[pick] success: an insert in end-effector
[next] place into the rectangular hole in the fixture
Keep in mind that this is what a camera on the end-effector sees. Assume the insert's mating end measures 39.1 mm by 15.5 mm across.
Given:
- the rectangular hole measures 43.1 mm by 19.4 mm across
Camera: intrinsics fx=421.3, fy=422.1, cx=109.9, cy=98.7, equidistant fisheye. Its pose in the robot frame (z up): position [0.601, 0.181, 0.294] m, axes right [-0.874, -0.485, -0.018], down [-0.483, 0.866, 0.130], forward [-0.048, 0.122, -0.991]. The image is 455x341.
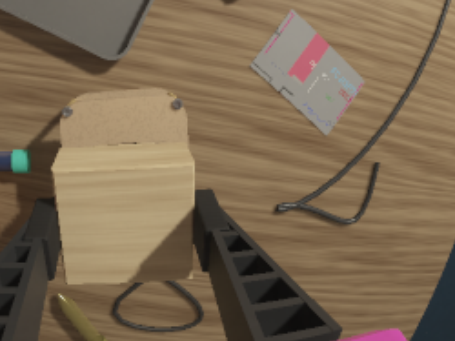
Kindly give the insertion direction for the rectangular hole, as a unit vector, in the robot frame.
[0.00, 0.00, -1.00]

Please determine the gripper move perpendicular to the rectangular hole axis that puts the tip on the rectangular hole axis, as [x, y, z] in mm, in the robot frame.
[-8.0, -0.8, 0.0]

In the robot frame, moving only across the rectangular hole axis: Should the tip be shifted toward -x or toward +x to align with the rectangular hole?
-x

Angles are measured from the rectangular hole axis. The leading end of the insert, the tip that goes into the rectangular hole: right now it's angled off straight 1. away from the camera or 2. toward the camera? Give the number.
2

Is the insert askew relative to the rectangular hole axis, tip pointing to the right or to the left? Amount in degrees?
right, 1°

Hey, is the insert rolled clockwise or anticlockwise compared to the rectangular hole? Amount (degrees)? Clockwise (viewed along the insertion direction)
clockwise, 1°

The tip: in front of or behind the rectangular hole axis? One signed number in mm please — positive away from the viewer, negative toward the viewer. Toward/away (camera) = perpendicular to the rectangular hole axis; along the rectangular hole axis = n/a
-4.0

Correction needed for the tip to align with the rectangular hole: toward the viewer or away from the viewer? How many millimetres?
away, 4.0 mm

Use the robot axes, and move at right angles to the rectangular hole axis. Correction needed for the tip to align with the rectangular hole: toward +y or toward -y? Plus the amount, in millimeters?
-y, 0.8 mm
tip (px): (124, 156)
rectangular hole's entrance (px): (136, 158)
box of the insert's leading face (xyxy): [90, 142, 157, 170]
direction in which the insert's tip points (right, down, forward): [0.02, -0.21, 0.98]
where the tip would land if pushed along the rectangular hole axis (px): (124, 152)
